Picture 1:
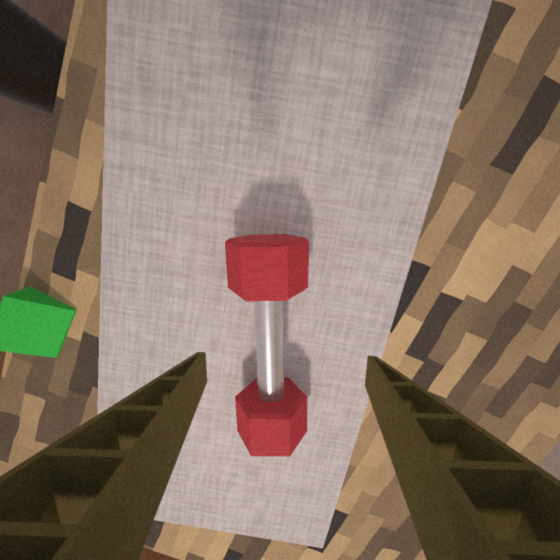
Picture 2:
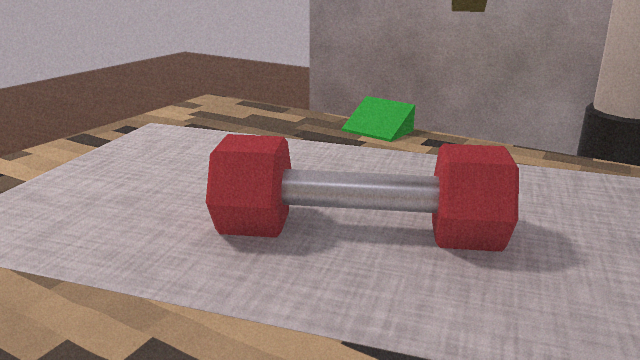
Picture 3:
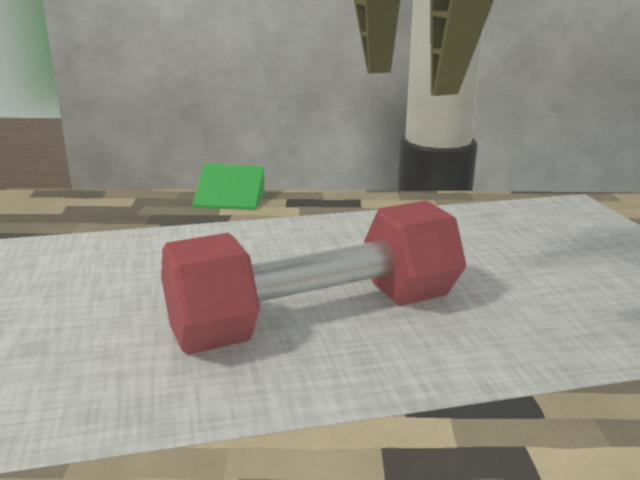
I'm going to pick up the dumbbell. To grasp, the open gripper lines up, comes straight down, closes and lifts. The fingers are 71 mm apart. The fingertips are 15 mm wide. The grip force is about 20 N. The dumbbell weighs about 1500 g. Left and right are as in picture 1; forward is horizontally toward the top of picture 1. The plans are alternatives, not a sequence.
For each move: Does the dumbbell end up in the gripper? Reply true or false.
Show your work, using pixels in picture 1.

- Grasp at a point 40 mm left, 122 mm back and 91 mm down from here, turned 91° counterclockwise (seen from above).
Open fingertips: (241, 469) and (238, 400)
Their height above the table: 58 mm
Way in: clear.
Between the pads: nothing. They close 1 mm to the side of it.
Answer: false

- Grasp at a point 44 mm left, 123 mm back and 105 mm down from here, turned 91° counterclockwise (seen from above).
Open fingertips: (238, 456) and (236, 390)
Their height above the table: 44 mm
Way in: clear.
The fingers overlap it by 5 mm from their tips.
They meet a corner or a slope.
That's too steep for friction to hold.
Answer: false
